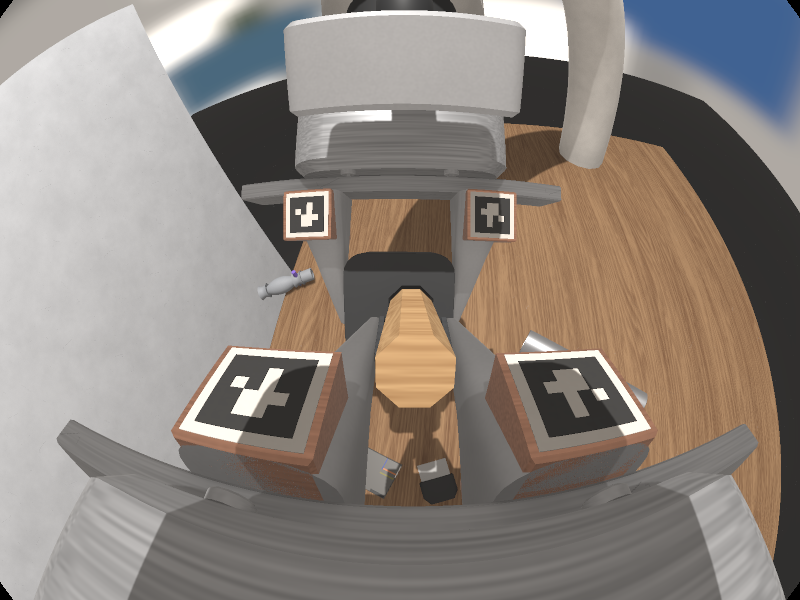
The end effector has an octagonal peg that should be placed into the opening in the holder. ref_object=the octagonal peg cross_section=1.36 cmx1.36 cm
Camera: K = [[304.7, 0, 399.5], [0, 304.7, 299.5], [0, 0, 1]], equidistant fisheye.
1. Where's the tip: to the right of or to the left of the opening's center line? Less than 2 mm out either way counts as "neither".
neither
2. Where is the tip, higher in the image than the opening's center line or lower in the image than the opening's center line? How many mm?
0.0 mm
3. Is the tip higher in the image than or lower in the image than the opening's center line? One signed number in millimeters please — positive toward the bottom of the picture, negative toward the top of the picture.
0.0
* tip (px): (410, 309)
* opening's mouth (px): (410, 307)
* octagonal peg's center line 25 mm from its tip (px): (412, 330)
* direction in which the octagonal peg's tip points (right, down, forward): [0.02, -0.18, 0.98]
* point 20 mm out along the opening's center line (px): (411, 322)
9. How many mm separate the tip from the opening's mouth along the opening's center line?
Unclear from nearly end-on: roughly 0 to 7 mm. A look from the side would help.
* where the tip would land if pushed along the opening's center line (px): (410, 307)
